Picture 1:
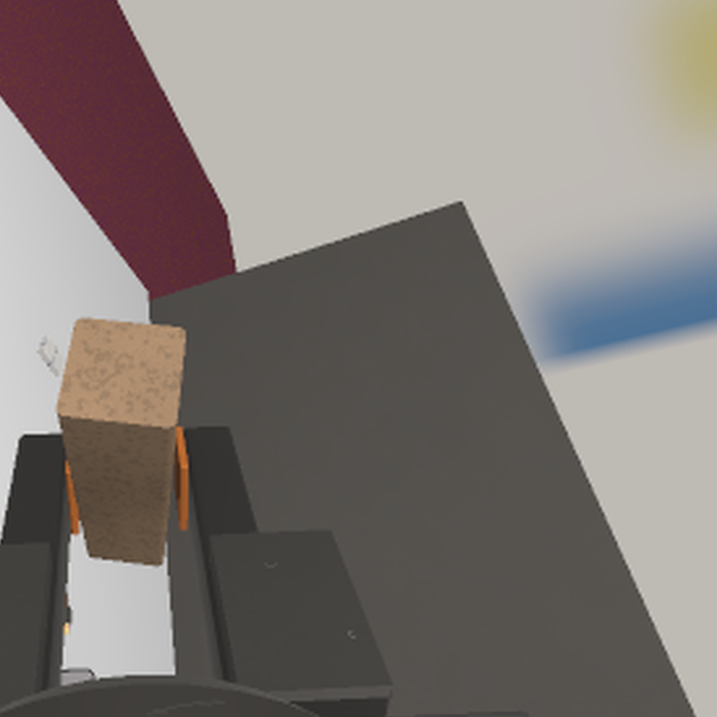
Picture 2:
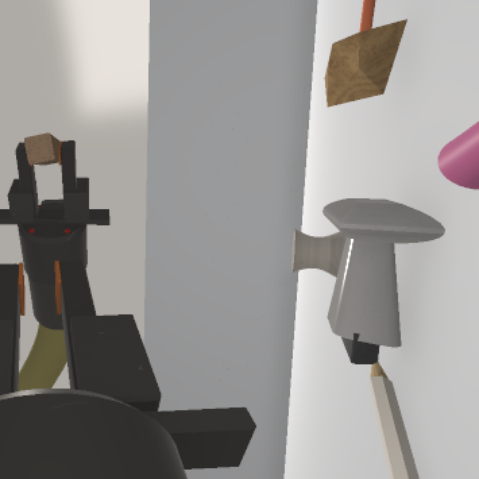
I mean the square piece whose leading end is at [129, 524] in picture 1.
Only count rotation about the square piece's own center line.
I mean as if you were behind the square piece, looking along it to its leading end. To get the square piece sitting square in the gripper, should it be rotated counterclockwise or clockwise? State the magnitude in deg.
Counterclockwise, 9.9°
